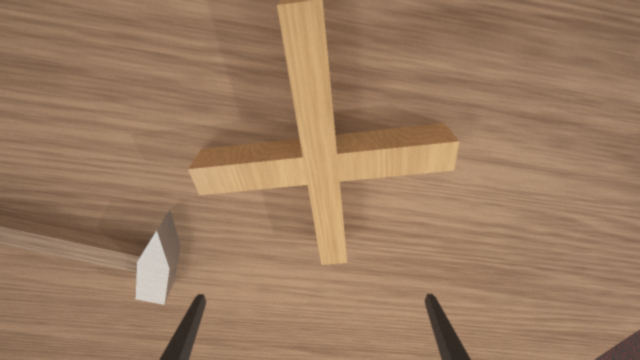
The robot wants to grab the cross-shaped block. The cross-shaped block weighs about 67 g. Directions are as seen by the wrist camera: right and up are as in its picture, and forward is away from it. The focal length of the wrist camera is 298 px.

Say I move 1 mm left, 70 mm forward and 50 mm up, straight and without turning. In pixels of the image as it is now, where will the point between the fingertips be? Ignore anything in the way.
(316, 164)

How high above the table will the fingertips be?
10 mm

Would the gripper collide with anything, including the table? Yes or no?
Yes

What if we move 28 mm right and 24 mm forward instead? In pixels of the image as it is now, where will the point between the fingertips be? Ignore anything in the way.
(382, 275)

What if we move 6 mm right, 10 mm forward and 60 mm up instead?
(331, 128)

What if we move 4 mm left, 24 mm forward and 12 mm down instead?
(306, 303)

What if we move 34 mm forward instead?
(317, 268)
